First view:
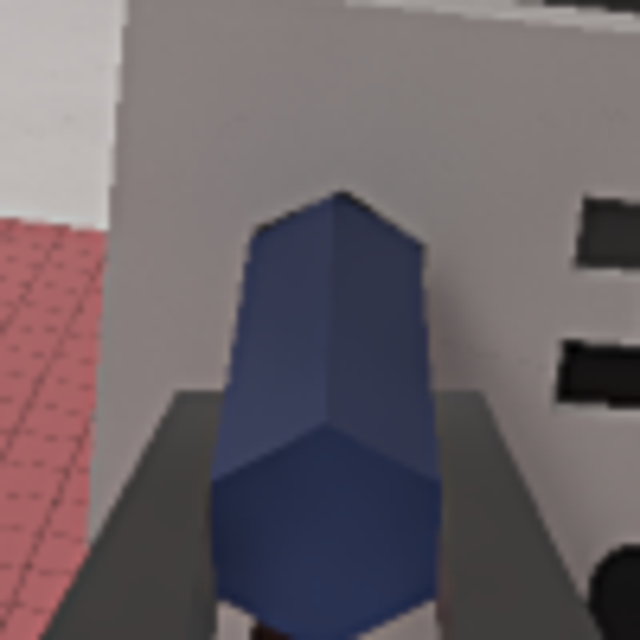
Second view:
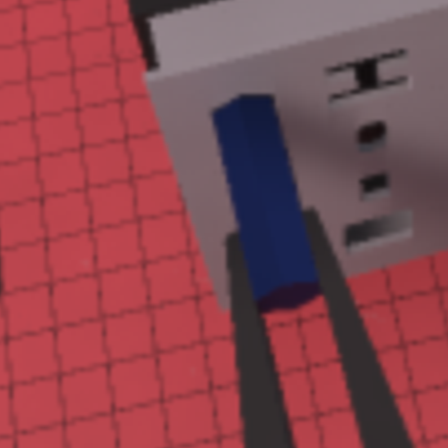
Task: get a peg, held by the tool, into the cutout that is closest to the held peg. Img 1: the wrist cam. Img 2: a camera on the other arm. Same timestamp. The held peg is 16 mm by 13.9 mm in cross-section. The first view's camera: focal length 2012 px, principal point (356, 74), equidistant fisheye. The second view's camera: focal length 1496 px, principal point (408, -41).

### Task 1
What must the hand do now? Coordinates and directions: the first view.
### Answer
Twist the peg 6° clockwise, as seen from its tail end. Then guide it straight in.
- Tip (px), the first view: (334, 285)
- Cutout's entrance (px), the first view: (334, 284)
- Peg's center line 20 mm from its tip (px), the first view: (331, 383)
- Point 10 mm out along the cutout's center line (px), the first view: (333, 329)
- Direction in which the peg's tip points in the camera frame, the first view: [0.00, -0.25, 0.97]
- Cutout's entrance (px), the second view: (244, 111)
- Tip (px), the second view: (244, 112)
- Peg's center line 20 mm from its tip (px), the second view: (264, 192)
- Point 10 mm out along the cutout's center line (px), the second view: (254, 150)
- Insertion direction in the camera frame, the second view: [-0.27, -0.80, 0.53]
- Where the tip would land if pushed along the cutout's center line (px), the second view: (244, 111)
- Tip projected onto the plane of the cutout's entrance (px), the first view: (334, 285)
